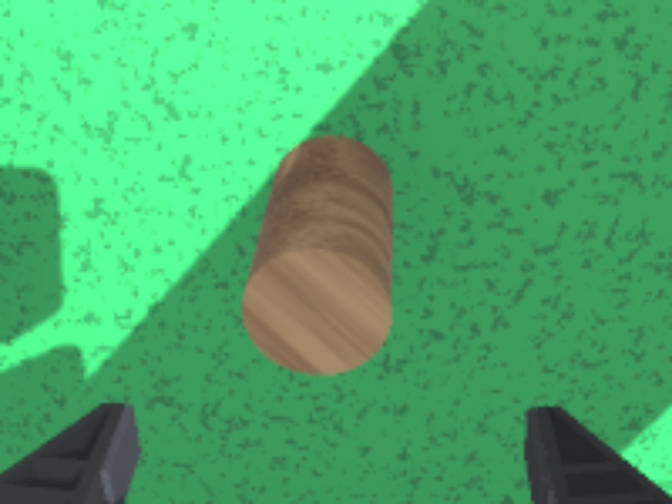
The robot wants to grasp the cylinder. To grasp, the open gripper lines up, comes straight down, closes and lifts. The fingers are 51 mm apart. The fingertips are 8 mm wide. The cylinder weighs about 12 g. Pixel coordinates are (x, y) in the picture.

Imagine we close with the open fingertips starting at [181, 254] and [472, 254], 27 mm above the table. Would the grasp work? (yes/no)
yes
